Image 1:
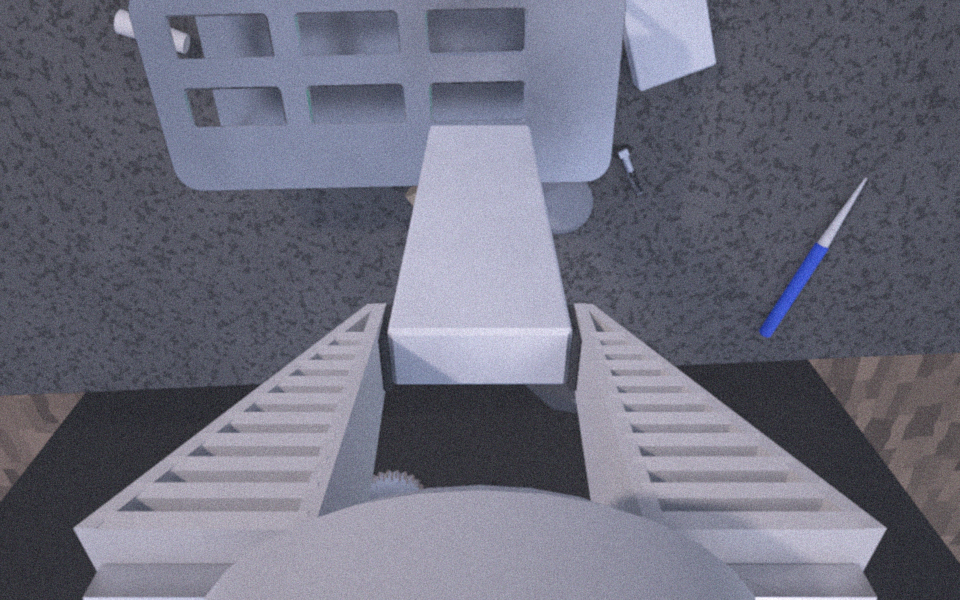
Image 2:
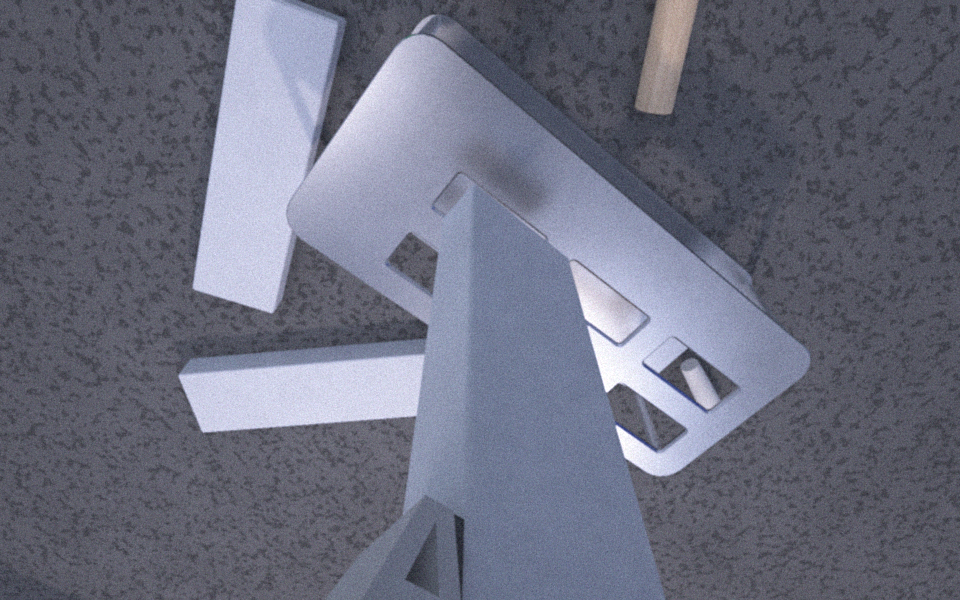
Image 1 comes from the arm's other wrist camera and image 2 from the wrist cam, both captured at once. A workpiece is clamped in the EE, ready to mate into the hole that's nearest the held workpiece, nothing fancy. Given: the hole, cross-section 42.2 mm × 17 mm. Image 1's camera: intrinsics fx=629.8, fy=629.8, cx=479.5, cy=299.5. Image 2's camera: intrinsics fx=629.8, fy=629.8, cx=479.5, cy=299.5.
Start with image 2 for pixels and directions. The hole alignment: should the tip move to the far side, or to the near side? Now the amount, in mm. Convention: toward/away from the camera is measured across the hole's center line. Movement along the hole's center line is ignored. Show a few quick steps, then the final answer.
Image 2: tip at (506, 239), hole at (490, 223)
Image 1: tip at (480, 143), hole at (477, 103)
Let g be the gap along the axis, d the offset away from image 2's camera, and s the offset to the right in image 2
s ≈ 5.6 mm
In image 2 it looks 4.9 mm out along the axis: 0.38 g + 0.93 d - 0.03 s = 4.9
In image 1 it looks 16.6 mm out along the axis: 0.26 g - 0.76 d + 0.59 s = 16.6
Solving: g = 30.6 mm, d = -7.0 mm
Answer: 7.0 mm to the far side
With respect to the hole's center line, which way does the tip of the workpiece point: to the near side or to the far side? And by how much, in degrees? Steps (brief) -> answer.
Tip at (506, 239)
50 mm back along its center line: (513, 316)
If it were straight, that would be at (509, 316)
The difference has a component of 0.4 px to the far side
At about 3.32 px/mm, that's 0.4 / 3.32 = 0.1 mm
Its rear end leans asin(0.1 / 50) = 0° that way
Answer: 0°
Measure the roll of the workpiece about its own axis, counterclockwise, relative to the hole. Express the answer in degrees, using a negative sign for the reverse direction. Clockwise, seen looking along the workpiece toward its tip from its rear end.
-1
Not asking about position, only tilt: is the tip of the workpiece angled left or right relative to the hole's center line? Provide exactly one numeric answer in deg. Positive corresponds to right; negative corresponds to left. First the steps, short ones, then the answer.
Tip at (506, 239)
50 mm back along its center line: (513, 316)
If it were straight, that would be at (509, 316)
The difference has a component of 4.3 px right
At about 3.86 px/mm, that's 4.3 / 3.86 = 1.1 mm
Its rear end leans asin(1.1 / 50) = 1° that way, so its tip points left
Answer: -1
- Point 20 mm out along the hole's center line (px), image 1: (478, 115)
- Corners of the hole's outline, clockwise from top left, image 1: (430, 84), (524, 82), (523, 120), (432, 122)
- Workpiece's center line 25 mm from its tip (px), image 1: (480, 165)
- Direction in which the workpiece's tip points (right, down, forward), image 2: [0.00, -0.49, 0.87]
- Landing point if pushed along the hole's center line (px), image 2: (505, 206)
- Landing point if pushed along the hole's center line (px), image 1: (478, 122)
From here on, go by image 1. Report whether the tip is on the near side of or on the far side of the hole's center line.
Far side
